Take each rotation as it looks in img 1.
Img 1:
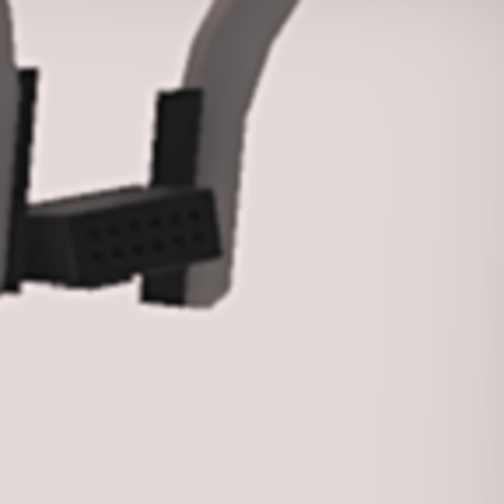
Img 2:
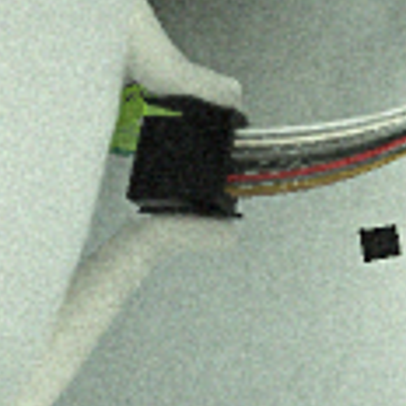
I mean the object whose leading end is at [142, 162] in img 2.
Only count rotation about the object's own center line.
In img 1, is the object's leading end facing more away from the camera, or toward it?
Toward
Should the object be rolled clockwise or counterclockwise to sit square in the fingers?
Clockwise
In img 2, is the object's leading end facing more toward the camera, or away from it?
Away
